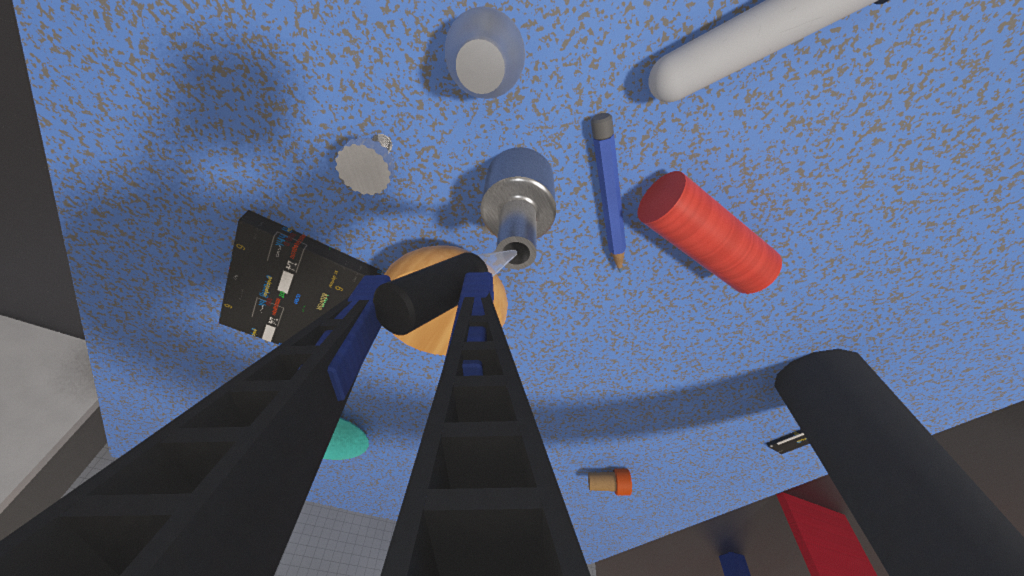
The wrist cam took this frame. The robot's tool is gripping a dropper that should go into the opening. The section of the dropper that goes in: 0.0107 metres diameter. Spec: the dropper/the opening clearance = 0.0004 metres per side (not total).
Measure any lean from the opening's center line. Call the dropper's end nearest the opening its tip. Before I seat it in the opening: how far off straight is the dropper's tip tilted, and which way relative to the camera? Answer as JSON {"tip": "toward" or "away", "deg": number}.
{"tip": "away", "deg": 20.7}
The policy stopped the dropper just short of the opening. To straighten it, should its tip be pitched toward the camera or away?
Its tip should be pitched toward the camera.
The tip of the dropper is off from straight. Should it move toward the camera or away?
toward
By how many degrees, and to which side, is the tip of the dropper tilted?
26.6° to the right
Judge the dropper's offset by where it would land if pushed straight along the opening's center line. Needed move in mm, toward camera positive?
-9.2 mm
